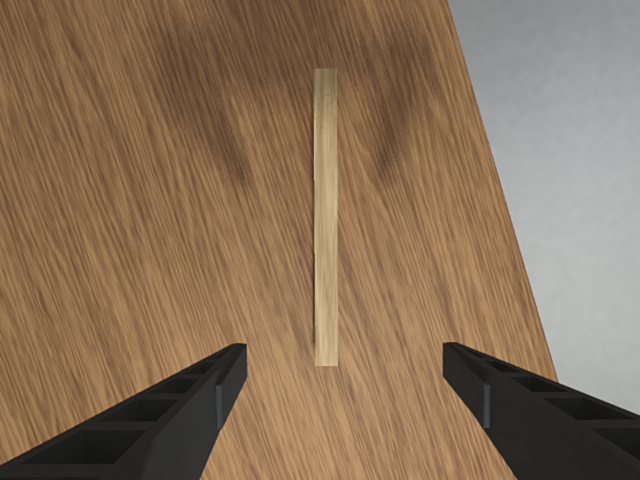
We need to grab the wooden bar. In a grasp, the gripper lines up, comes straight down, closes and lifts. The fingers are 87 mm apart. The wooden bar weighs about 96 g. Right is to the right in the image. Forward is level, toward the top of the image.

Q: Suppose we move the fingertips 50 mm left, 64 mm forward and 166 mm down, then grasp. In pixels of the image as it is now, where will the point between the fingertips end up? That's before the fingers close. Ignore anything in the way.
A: (279, 220)

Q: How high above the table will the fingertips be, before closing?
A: 7 mm

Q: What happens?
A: A finger hits the wooden bar on the way in.

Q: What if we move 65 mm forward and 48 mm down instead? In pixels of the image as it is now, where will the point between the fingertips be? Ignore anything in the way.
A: (339, 216)

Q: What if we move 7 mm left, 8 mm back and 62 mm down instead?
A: (326, 331)
